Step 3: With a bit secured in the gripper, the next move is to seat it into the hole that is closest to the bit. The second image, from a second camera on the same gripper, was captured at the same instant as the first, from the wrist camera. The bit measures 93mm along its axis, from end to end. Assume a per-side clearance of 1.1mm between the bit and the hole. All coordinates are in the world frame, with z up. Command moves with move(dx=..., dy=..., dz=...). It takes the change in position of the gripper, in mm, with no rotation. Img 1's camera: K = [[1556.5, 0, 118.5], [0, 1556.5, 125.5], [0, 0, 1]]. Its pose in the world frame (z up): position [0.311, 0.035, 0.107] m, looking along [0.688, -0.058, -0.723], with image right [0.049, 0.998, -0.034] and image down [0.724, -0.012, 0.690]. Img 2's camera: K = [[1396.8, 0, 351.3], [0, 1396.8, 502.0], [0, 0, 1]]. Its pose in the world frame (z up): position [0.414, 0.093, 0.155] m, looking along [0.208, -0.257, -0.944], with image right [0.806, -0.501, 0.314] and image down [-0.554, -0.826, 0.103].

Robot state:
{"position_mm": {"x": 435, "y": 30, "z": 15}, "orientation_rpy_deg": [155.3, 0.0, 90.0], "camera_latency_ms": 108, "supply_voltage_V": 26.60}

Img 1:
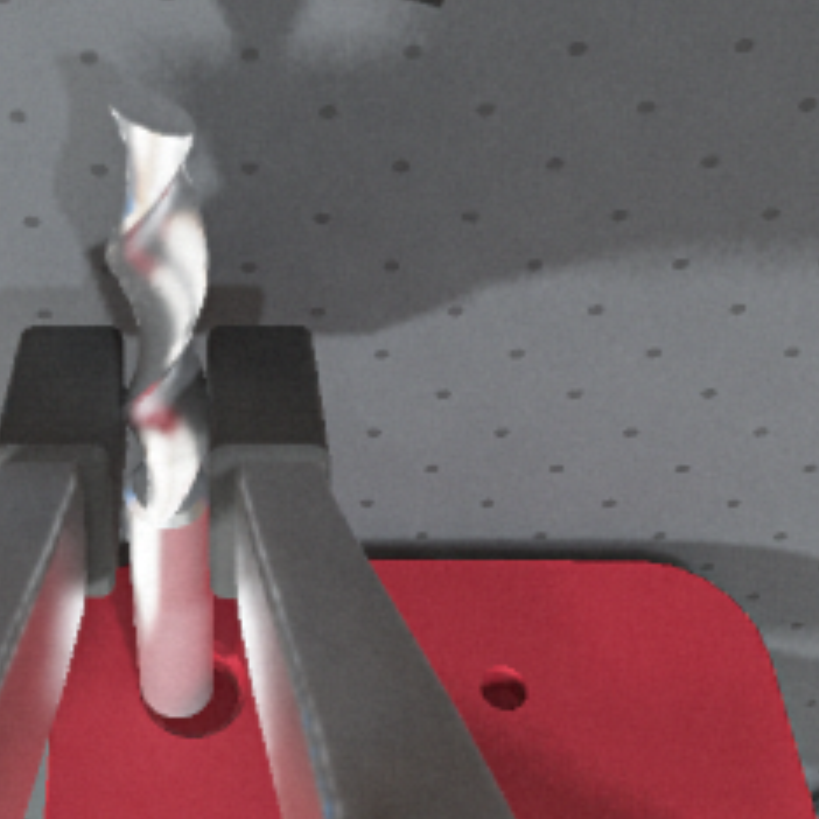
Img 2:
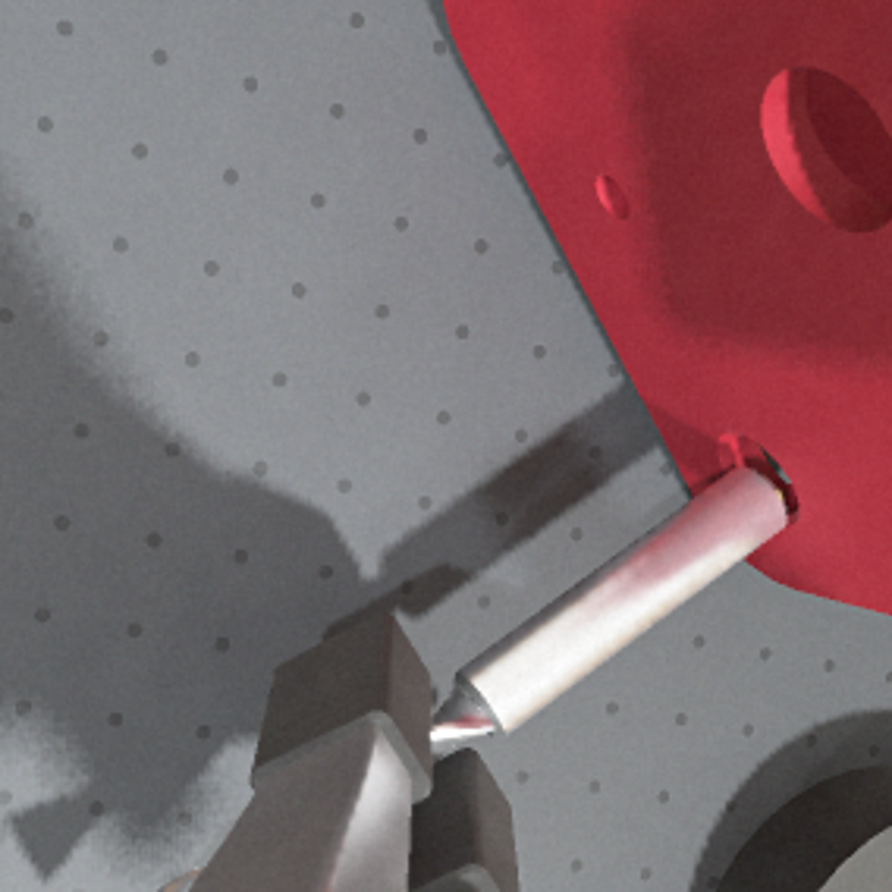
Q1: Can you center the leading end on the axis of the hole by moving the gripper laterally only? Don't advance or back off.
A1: move(dx=0, dy=2, dz=0)
